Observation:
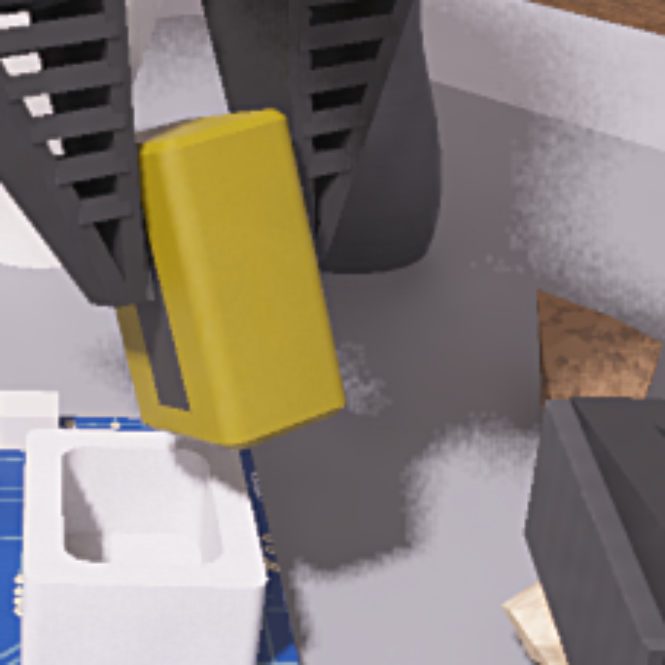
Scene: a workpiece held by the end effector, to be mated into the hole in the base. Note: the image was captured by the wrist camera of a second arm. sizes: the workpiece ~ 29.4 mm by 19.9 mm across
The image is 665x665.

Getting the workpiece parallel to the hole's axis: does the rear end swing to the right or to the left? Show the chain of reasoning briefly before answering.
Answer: Lower end at (242, 420)
30 mm back along its center line: (195, 215)
If it were straight, that would be at (263, 224)
The difference has a component of 67.7 px to the left
At about 7.36 px/mm, that's 67.7 / 7.36 = 9.2 mm
Its rear end leans asin(9.2 / 30) = 18° that way, so its lower end points to the right
=> Right
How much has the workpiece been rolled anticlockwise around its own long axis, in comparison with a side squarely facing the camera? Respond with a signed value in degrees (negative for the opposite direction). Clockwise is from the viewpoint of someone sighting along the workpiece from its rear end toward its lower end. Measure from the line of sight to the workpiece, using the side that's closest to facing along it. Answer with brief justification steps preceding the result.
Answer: Across its lower end, its midline runs from (191, 439) to (293, 401)
Square to the camera, that would run from (183, 433) to (302, 406)
So it's rolled about 27° anticlockwise
=> 27
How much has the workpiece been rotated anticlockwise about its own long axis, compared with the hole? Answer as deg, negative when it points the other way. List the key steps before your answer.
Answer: Across its lower end, its midline runs from (191, 439) to (293, 401)
Matched to the hole, that would run from (183, 434) to (301, 406)
So it's rolled about 25° anticlockwise
=> 25
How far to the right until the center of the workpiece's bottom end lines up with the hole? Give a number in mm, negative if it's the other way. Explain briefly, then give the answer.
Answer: Lower end at (242, 420), hole at (138, 502)
Gap along the axis ≈ 14.1 mm
Pushed straight in, it lands at (233, 504)
Its miss has a component of 95.1 px to the right
Scale that way ≈ 6.84 px/mm
Offset = 95.1 / 6.84 = 13.9 mm
=> -13.9
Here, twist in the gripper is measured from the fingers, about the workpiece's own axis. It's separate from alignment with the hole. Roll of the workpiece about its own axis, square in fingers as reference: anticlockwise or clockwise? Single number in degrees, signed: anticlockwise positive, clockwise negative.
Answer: 0
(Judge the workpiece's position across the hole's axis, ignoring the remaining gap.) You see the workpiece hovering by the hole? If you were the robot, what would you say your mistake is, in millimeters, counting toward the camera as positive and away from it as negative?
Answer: -1.9 mm
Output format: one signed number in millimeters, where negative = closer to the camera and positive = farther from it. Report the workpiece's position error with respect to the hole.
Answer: 1.9
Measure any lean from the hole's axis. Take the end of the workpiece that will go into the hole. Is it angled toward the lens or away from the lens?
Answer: Toward the lens
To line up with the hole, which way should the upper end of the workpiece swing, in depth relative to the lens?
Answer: Toward the lens
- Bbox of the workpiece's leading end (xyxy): [148, 392, 344, 451]
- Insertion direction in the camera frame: [-0.06, 0.88, 0.48]
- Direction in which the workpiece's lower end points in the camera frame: [0.23, 0.94, 0.23]
